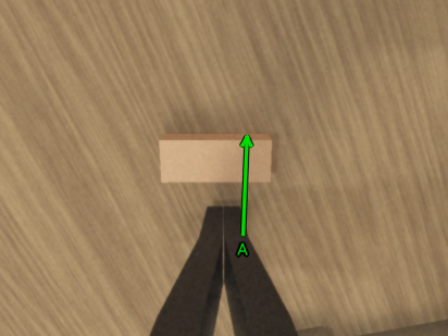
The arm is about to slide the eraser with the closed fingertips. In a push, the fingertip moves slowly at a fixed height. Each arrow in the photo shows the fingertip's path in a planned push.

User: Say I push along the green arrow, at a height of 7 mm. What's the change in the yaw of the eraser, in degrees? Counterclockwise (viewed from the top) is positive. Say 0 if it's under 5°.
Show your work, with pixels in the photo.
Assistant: The push goes from (243, 234) to (247, 136).
In the photo, it goes mostly up.
The center of mass is at (215, 157).
The push's line passes right of the center of mass.
Pushing up, right of the center of mass, turns it counterclockwise.
Answer: 55
